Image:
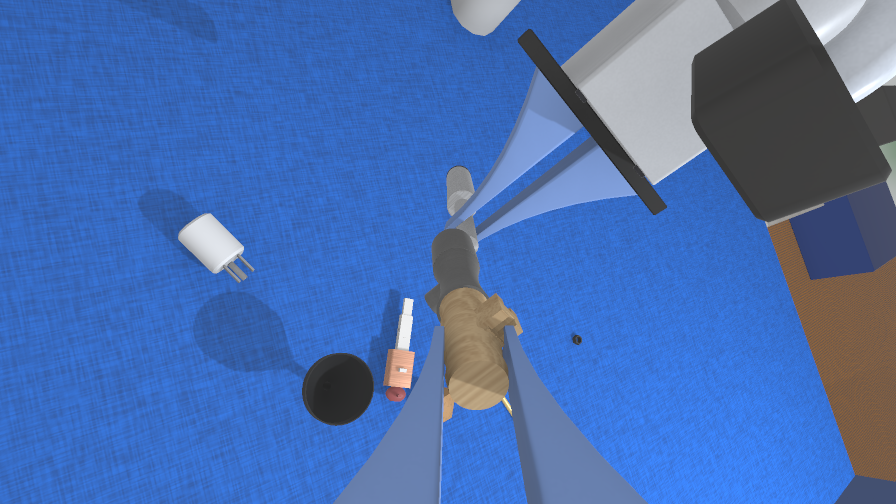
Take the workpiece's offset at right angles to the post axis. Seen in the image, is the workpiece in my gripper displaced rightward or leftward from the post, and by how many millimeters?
Leftward, 6.0 mm

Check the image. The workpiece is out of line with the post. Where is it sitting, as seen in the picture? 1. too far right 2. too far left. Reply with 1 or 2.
2

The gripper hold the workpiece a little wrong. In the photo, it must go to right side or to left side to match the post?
Right side

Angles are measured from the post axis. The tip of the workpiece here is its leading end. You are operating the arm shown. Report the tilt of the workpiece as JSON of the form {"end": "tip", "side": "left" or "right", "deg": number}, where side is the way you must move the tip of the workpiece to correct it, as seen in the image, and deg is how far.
{"end": "tip", "side": "right", "deg": 3.2}

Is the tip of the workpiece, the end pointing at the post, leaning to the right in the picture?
No

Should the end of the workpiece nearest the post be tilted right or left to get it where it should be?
right

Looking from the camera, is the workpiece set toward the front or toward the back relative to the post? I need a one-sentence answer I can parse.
It is set toward the front.
